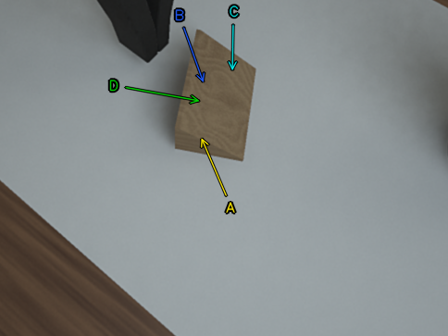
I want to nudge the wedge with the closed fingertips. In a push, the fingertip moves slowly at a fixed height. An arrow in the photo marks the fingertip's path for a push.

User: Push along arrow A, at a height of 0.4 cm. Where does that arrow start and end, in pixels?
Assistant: From (226, 195) to (201, 139)

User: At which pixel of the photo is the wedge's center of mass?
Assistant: (209, 98)

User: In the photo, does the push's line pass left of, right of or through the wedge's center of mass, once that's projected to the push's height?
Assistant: Left of it

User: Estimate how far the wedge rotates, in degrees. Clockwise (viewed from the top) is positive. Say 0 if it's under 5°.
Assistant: 13
